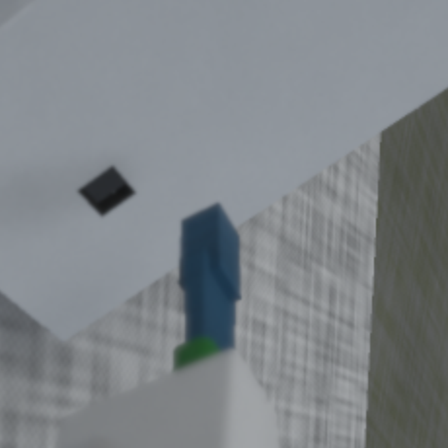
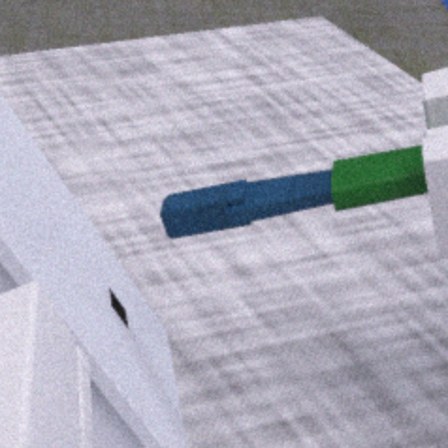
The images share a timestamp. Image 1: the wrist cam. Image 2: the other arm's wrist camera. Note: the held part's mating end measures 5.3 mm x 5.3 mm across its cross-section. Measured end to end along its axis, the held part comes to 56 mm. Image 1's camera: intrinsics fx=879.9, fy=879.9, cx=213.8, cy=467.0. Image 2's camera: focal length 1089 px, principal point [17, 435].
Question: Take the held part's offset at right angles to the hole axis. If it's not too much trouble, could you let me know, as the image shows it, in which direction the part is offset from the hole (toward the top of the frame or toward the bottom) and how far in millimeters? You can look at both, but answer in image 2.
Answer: Toward the top of the frame, 10 mm
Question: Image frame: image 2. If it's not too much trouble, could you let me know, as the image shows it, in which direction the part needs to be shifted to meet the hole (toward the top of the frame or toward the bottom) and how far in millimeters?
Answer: Toward the bottom of the frame, 10 mm
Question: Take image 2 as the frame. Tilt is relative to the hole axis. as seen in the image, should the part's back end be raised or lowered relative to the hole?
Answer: it should be raised.
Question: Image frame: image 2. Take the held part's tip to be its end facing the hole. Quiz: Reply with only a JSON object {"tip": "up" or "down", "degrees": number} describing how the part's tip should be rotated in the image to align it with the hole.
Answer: {"tip": "down", "degrees": 18}
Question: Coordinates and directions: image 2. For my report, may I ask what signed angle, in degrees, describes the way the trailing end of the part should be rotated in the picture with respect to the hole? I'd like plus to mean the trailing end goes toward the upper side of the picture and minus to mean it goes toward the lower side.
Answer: +18°
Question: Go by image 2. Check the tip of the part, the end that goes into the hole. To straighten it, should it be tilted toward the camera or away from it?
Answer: Toward the camera
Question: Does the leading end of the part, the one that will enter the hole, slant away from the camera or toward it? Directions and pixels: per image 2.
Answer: away
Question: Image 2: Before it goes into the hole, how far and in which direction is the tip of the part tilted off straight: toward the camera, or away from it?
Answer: 8° away from the camera
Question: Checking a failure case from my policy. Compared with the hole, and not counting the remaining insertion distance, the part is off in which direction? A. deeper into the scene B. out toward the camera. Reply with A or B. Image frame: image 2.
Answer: B
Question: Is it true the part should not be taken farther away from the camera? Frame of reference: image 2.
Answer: No
